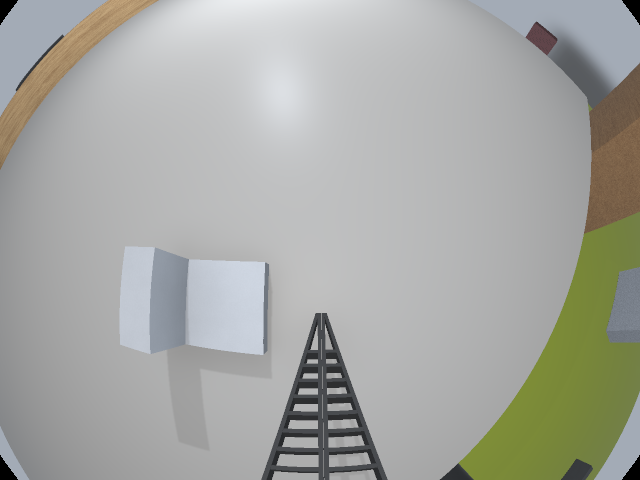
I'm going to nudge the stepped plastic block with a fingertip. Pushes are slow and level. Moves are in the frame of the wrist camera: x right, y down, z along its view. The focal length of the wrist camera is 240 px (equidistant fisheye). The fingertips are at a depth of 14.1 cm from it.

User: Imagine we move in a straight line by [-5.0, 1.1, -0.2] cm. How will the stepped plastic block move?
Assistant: It slides, and turns clockwise by about 10° (seen from above).

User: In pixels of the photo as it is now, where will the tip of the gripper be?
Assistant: [241, 330]

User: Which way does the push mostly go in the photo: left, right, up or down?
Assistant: left
